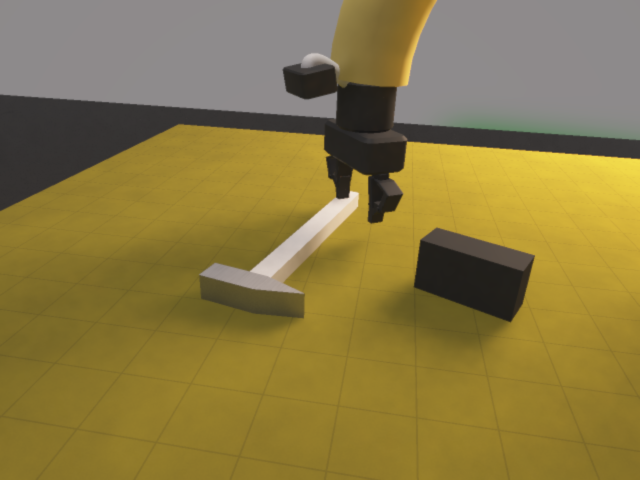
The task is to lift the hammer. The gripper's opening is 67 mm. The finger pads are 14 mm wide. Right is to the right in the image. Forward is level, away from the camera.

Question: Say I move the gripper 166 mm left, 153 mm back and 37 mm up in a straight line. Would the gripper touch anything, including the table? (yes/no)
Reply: no
